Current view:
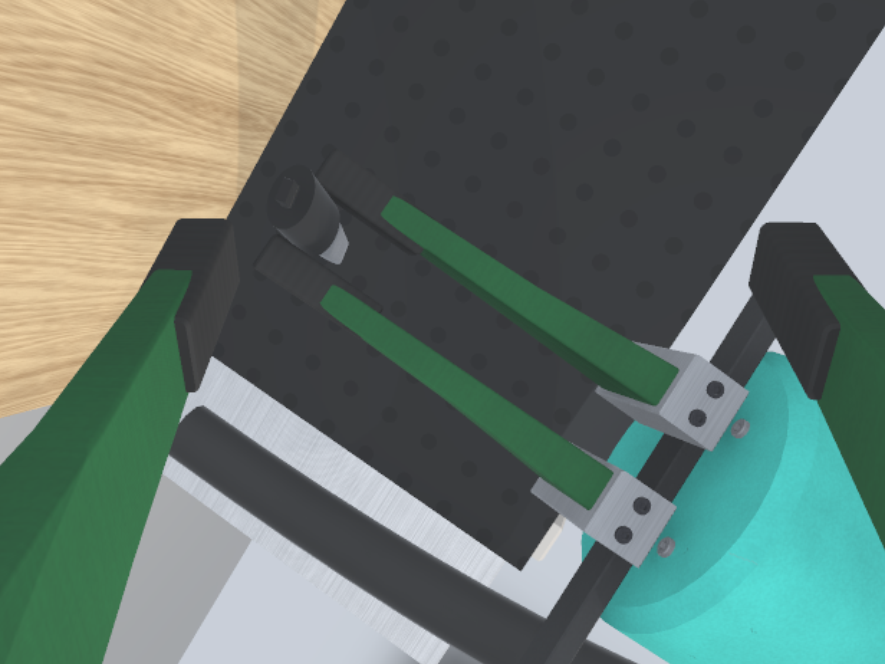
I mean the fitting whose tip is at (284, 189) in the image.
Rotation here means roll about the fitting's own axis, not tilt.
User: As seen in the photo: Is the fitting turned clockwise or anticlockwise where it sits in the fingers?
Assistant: anticlockwise
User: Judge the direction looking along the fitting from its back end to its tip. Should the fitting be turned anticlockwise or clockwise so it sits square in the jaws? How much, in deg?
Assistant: 13° anticlockwise
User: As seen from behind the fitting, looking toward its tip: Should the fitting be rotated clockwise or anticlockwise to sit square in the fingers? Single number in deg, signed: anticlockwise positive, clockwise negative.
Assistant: +13
